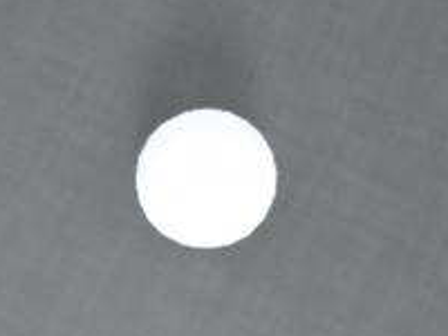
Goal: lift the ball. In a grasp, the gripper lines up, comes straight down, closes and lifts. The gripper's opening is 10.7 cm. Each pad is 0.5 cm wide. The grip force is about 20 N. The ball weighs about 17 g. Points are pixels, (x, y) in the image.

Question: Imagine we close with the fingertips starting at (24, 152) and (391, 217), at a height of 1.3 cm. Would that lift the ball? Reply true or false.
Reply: true
